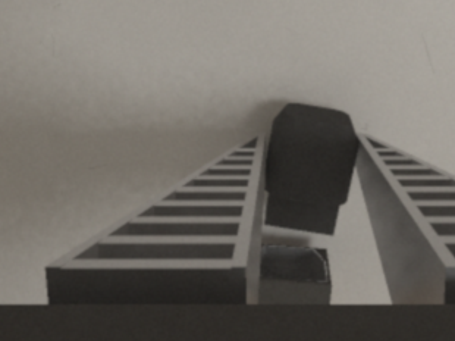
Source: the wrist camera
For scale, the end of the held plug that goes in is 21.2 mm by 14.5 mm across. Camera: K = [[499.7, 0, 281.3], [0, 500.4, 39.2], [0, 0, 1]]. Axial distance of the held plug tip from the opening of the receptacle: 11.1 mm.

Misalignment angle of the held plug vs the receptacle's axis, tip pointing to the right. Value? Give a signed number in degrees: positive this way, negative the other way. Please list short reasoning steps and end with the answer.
Tip at [298, 217]
30 mm back along its center line: [315, 129]
If it were straight, that would be at [306, 127]
The difference has a component of 8.9 px to the right
At about 3.3 px/mm, that's 8.9 / 3.3 = 2.7 mm
Its rear end leans asin(2.7 / 30) = 5° that way, so its tip points to the left
Answer: -5
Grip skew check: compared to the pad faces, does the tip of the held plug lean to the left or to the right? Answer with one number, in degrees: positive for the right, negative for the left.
-10
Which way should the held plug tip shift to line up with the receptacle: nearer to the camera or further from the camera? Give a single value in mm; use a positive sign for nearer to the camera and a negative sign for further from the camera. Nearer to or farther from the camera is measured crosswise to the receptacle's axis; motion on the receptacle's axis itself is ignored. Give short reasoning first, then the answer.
Tip at [298, 217], receptacle at [289, 262]
Gap along the axis ≈ 11.1 mm
Pushed straight in, it lands at [295, 249]
Its miss has a component of 12.8 px further from the camera
Scale that way ≈ 1.91 px/mm
Offset = 12.8 / 1.91 = 6.7 mm
Answer: 6.7
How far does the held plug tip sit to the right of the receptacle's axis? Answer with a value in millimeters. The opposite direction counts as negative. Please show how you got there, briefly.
Tip at [298, 217], receptacle at [289, 262]
Gap along the axis ≈ 11.1 mm
Pushed straight in, it lands at [295, 249]
Its miss has a component of 4.7 px to the right
Scale that way ≈ 3.21 px/mm
Offset = 4.7 / 3.21 = 1.5 mm
Answer: 1.5
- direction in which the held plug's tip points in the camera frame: [-0.17, 0.97, 0.19]
